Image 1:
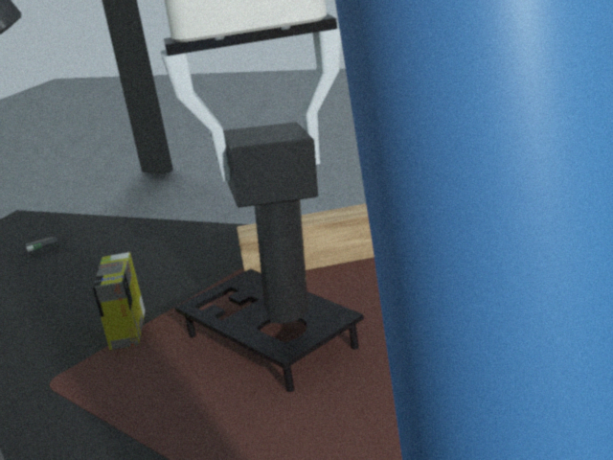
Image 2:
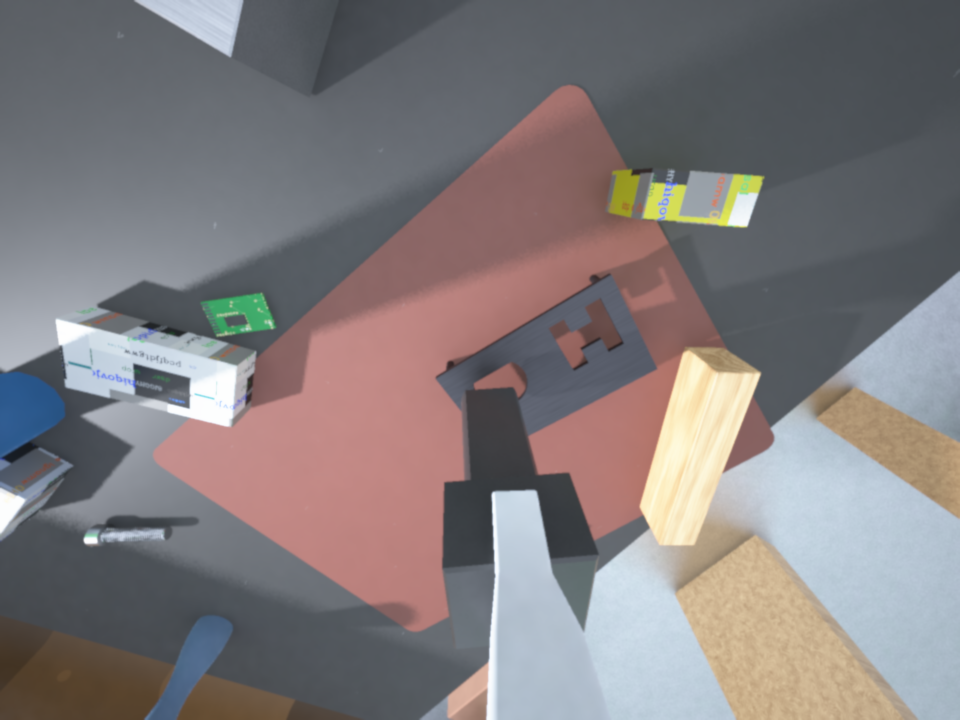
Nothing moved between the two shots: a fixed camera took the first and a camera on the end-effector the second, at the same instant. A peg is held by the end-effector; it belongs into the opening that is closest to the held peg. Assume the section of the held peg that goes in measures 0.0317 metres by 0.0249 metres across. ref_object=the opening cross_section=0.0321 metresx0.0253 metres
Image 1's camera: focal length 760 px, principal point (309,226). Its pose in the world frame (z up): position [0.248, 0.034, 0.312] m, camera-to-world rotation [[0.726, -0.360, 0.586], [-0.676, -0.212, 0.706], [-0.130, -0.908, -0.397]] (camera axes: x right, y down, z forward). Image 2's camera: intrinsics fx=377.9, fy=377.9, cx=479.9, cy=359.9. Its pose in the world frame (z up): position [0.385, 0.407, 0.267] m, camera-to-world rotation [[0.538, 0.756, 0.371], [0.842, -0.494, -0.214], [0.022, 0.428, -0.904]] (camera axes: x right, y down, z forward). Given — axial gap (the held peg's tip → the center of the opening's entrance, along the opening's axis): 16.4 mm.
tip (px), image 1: (282,310)
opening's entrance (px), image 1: (281,329)
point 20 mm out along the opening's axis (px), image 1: (276,300)
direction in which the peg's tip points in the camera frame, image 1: [0.07, 0.94, 0.35]
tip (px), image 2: (489,402)
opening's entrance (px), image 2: (500,384)
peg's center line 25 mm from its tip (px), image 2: (494,431)
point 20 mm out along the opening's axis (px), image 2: (503,402)
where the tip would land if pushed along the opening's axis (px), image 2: (488,387)
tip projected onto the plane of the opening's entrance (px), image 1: (286,334)

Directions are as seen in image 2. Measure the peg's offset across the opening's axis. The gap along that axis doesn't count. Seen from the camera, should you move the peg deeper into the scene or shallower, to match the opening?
Shallower

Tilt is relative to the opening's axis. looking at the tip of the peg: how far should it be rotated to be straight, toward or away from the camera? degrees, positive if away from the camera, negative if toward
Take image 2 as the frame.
+4°

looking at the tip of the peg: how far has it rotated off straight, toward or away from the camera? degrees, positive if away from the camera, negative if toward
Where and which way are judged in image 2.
-4°

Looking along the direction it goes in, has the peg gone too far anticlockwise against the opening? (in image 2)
No

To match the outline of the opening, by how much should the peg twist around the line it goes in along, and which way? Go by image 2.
Anticlockwise, 30°.

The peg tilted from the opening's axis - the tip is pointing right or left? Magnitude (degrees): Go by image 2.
2° left

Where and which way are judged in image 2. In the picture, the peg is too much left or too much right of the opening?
Too much left

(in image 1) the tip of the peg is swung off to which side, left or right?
left

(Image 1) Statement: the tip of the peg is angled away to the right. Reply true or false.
false
